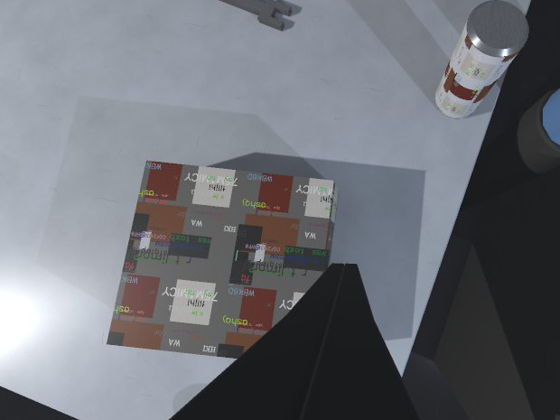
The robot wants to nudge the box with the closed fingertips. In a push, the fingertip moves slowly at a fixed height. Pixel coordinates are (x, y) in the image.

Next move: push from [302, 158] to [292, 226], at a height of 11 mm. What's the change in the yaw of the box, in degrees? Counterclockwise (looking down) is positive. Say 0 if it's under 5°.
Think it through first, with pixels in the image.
In the image, it goes mostly down.
The center of mass is at [236, 258]. Projected to the push's height, it's at [242, 258].
The push's line passes right of the center of mass.
Pushing down, right of the center of mass, turns it clockwise.
Answer: -19
